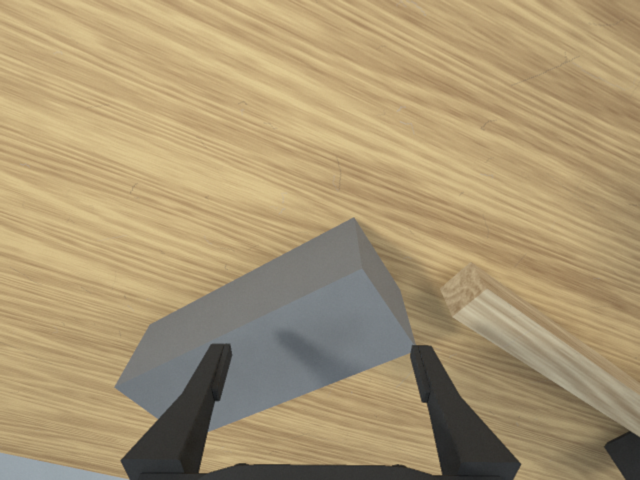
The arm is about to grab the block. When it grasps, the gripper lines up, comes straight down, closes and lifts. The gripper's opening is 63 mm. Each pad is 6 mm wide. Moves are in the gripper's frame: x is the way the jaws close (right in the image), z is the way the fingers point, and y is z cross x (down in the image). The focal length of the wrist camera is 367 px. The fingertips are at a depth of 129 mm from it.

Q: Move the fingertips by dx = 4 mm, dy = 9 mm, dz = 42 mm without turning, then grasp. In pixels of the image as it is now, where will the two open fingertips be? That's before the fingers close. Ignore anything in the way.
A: (262, 292) and (398, 293)

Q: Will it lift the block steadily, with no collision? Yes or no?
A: No

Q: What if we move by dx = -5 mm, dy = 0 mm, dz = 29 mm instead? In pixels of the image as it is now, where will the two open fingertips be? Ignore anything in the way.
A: (233, 295) and (383, 296)

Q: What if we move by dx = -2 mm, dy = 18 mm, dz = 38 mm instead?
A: (248, 314) and (383, 315)

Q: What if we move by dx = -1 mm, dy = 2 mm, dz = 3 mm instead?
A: (231, 347) and (405, 348)

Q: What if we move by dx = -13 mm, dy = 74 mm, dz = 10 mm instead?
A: (227, 441) and (358, 442)
